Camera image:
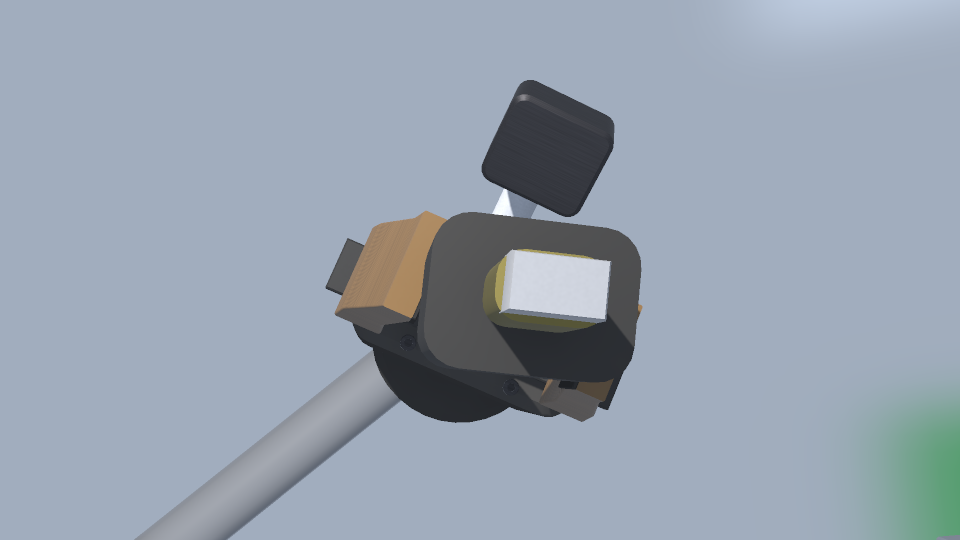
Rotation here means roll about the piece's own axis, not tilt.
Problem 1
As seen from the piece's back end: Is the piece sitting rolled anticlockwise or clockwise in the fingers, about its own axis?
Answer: Clockwise
